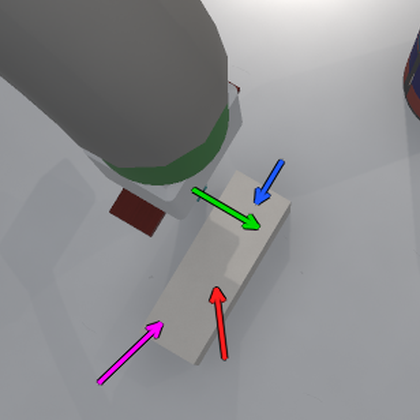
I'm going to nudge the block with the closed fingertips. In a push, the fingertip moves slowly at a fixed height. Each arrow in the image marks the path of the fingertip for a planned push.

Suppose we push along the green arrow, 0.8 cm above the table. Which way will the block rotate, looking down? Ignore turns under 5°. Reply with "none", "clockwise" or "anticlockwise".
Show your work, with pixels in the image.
The push goes from (194, 190) to (256, 226).
In the image, it goes mostly right.
The center of mass is at (217, 269).
The push's line passes above the center of mass.
Pushing right, above the center of mass, turns it clockwise.
Answer: clockwise
